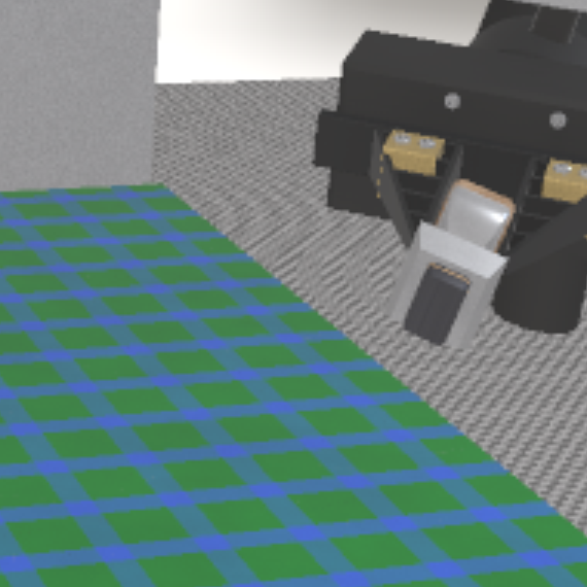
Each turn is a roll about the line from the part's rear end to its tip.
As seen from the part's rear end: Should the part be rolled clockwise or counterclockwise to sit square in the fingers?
clockwise
